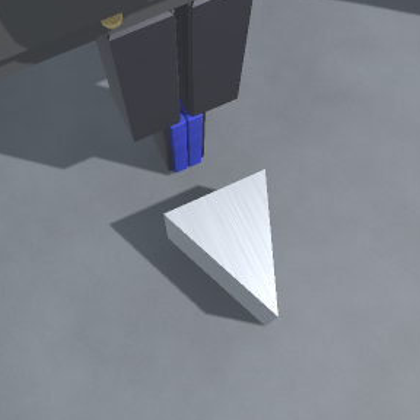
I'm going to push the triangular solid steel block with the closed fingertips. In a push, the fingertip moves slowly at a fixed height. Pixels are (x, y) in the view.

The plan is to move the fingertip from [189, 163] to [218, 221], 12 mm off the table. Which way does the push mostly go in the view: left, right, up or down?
down

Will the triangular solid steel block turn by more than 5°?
No
